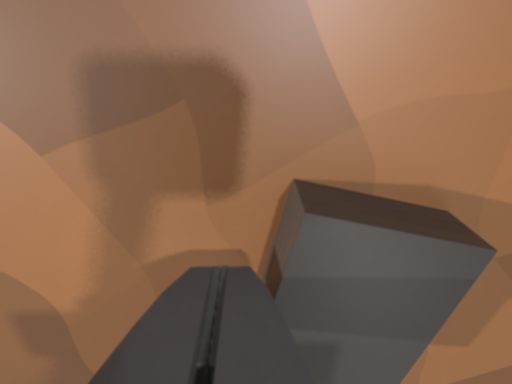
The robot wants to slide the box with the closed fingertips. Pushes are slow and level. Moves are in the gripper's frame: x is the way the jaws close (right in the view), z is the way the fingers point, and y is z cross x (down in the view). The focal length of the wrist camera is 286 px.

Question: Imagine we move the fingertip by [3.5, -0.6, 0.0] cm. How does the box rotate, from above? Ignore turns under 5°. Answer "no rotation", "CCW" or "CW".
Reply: CW
